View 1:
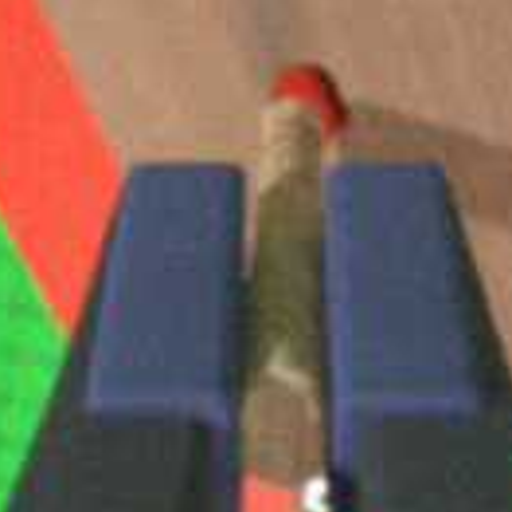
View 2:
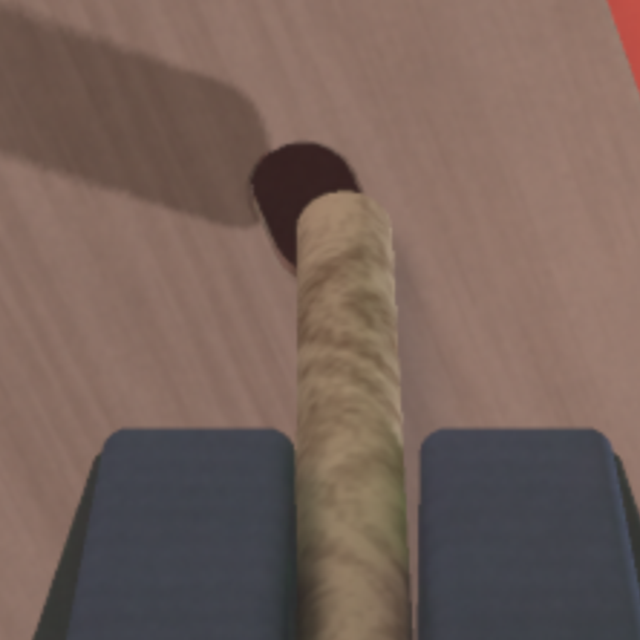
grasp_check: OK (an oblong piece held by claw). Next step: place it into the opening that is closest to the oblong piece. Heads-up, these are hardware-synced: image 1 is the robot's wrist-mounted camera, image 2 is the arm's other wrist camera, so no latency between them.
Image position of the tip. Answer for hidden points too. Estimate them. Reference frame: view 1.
[293, 139]
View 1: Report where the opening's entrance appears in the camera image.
[311, 107]
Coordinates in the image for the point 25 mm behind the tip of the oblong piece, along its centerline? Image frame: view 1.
[289, 229]
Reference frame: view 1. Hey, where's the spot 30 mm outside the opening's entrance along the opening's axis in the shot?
[317, 255]
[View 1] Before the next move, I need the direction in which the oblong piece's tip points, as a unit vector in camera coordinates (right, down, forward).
[0.02, -0.32, 0.95]
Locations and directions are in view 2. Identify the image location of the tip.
[344, 249]
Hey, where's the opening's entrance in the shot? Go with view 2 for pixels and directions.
[313, 216]
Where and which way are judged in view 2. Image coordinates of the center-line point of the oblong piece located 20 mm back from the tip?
[348, 441]
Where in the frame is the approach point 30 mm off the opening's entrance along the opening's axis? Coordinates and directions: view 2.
[304, 433]
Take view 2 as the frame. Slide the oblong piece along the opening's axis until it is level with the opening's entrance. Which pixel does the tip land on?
[344, 209]
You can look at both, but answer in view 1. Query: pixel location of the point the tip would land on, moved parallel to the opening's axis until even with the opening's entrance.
[292, 111]
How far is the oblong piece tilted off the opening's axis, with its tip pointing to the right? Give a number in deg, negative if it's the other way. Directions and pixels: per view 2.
-1.4
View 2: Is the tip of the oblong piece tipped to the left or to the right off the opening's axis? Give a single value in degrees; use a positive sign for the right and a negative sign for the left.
-1.4
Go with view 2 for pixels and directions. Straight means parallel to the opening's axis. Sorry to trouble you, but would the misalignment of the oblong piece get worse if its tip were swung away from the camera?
No
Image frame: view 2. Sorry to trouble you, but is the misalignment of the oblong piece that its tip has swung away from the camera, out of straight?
No
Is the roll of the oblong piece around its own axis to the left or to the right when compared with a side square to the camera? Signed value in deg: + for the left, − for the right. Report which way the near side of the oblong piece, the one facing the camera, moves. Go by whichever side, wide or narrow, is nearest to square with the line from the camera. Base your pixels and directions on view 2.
-1.1
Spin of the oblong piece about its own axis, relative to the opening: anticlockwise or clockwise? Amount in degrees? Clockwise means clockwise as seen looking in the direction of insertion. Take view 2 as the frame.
21.0° clockwise
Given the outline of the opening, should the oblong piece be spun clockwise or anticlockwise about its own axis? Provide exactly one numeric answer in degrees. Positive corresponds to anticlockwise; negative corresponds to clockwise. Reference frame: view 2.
21.0
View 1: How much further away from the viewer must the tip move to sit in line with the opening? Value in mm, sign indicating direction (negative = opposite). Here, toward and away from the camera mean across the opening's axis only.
-0.5
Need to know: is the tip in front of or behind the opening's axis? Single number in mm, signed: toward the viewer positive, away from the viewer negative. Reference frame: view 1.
-0.5
